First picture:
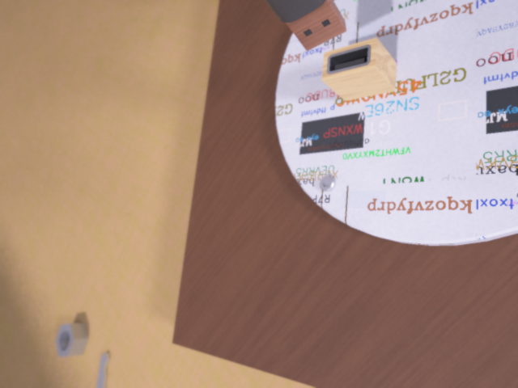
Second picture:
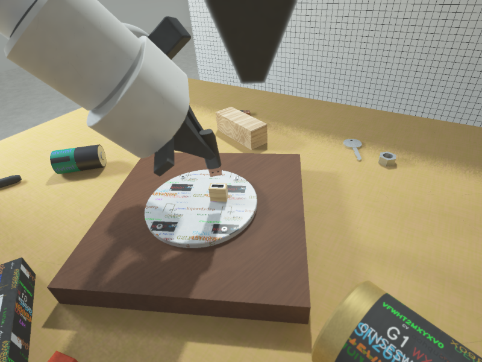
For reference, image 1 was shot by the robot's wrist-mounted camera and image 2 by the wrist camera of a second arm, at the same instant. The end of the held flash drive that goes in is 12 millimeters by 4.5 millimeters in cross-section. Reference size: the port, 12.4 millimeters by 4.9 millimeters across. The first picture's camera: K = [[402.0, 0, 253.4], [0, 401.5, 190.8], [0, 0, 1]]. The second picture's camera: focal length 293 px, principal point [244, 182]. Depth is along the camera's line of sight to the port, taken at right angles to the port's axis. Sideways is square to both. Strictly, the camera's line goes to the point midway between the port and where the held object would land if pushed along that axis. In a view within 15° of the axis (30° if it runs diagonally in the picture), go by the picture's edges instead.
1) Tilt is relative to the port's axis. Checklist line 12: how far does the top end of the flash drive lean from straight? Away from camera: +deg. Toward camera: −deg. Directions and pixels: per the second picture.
-10°
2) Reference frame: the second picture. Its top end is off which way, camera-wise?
Toward the camera.
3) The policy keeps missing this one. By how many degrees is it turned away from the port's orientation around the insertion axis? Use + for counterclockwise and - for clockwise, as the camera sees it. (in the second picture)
15°
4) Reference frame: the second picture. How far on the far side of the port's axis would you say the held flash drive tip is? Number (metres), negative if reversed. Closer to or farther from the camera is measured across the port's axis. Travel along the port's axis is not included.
+0.0001
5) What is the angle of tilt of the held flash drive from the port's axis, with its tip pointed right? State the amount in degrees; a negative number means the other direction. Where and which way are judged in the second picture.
+4
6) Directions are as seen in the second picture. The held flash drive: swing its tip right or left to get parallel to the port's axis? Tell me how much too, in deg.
4° left
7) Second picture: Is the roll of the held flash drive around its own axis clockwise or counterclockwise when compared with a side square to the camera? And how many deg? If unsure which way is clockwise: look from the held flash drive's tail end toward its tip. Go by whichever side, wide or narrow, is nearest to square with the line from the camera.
Unclear from this view: probably between 28° clockwise and 4° counterclockwise. A closer look or another angle would help.
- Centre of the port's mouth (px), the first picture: [348, 59]
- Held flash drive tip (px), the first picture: [325, 36]
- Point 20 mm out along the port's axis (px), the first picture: [314, 24]
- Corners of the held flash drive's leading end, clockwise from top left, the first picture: [305, 40], [345, 20], [347, 31], [306, 52]
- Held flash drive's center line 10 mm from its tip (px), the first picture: [308, 10]
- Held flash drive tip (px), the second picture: [216, 174]
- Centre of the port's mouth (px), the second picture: [217, 186]
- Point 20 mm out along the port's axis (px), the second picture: [215, 169]
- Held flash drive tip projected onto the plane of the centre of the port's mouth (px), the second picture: [217, 185]
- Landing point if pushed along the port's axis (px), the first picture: [348, 59]
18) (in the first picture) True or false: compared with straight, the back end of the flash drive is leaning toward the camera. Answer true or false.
false
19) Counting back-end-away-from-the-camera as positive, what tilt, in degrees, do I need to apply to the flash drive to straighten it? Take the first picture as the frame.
-8 degrees
